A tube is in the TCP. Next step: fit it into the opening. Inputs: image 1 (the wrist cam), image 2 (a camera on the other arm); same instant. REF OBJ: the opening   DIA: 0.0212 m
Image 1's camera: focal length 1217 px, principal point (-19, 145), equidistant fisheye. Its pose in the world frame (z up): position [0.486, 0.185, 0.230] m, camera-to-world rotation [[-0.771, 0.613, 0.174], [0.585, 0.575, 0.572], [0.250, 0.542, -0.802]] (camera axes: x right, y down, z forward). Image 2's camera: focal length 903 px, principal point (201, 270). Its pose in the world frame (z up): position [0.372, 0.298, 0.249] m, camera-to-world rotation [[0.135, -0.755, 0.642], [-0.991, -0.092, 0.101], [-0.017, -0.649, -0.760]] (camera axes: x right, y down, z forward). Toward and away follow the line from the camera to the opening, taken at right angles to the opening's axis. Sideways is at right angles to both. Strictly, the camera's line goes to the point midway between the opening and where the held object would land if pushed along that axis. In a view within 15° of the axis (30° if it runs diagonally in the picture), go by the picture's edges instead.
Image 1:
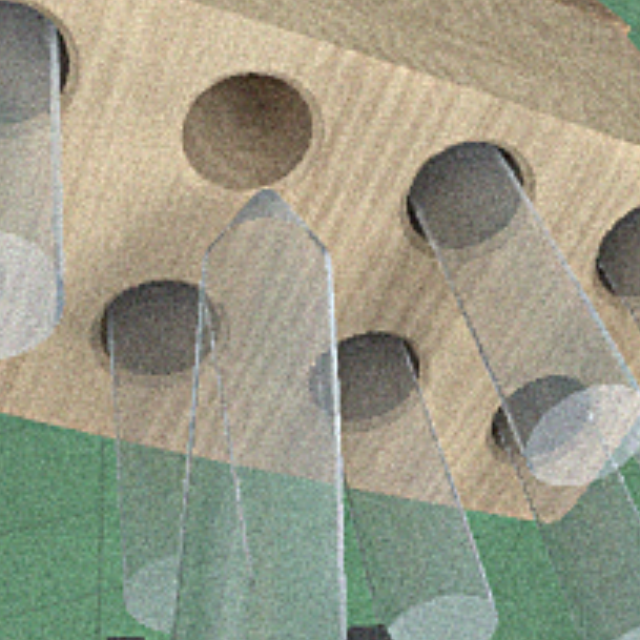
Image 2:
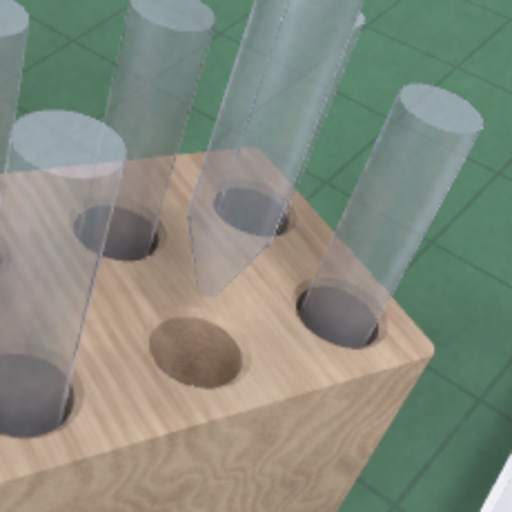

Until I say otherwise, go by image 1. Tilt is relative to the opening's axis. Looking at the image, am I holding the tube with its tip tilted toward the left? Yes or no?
No
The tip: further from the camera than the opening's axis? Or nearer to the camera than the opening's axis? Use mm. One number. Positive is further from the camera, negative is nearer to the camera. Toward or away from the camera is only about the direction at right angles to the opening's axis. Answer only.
2.3
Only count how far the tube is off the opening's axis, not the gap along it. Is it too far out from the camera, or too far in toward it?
Too far out from the camera, 2.3 mm.
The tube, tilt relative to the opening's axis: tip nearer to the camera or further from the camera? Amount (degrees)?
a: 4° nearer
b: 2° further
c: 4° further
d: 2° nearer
d
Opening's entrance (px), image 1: (249, 138)
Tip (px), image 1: (266, 200)
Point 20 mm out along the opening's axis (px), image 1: (269, 205)
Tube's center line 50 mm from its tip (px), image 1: (264, 455)
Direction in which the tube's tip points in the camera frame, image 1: [0.19, -0.55, 0.81]
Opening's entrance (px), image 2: (198, 346)
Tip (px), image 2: (206, 291)
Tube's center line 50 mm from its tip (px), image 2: (285, 67)
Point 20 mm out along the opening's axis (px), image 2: (222, 279)
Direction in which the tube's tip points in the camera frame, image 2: [-0.28, 0.82, 0.49]
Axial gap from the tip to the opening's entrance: 15.2 mm
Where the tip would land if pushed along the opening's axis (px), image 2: (189, 340)
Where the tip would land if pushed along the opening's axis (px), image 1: (251, 150)
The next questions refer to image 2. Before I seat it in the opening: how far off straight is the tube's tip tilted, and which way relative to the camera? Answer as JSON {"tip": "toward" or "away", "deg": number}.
{"tip": "toward", "deg": 10}
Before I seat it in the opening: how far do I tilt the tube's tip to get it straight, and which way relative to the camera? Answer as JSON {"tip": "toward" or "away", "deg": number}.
{"tip": "away", "deg": 10}
